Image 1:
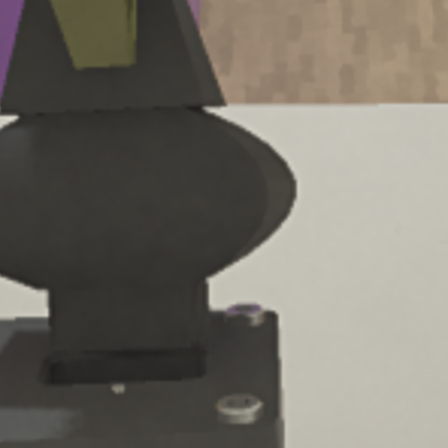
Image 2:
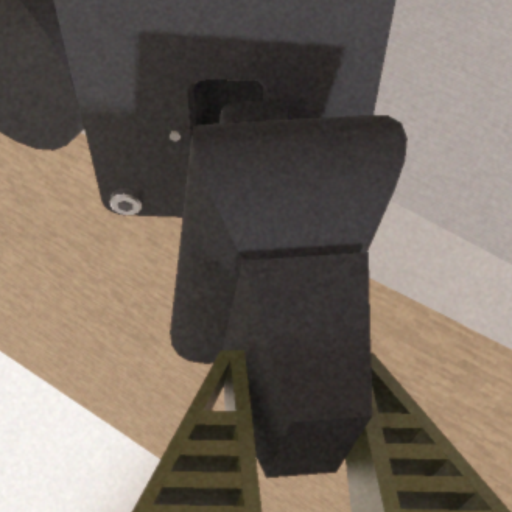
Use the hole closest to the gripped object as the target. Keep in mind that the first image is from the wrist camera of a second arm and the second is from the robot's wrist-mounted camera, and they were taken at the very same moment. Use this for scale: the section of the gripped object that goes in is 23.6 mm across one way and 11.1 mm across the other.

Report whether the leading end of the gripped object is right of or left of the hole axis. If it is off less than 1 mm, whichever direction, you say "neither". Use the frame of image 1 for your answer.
Right

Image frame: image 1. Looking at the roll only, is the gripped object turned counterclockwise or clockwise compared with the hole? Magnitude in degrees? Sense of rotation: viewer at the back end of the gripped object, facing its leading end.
8° clockwise

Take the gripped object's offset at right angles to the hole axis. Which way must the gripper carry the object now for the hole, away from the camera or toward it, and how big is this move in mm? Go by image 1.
Toward the camera, 2.8 mm.

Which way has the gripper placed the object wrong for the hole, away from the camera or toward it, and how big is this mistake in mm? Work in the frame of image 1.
Away from the camera, 2.8 mm.

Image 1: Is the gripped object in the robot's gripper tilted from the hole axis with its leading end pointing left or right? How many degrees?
1° left

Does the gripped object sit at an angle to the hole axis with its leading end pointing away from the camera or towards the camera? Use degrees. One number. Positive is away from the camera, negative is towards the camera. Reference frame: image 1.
-14

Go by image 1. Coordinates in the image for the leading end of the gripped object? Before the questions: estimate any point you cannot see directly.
(132, 345)

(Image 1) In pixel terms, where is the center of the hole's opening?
(124, 366)

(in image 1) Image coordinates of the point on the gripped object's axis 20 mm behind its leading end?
(123, 215)

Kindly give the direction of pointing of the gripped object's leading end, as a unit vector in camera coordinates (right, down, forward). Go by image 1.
[0.05, 0.99, 0.14]

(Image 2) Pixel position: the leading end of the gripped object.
(244, 150)

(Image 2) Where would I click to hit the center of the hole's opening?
(228, 136)

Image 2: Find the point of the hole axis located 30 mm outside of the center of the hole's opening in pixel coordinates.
(211, 275)

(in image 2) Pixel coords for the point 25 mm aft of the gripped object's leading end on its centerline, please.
(271, 263)

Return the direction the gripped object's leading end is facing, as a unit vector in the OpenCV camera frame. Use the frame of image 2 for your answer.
[-0.08, -0.84, 0.53]

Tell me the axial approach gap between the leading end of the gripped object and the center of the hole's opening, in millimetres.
2.2

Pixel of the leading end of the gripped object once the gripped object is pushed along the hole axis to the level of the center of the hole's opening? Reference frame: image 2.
(245, 141)

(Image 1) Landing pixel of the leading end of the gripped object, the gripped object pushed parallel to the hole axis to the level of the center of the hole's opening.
(133, 358)
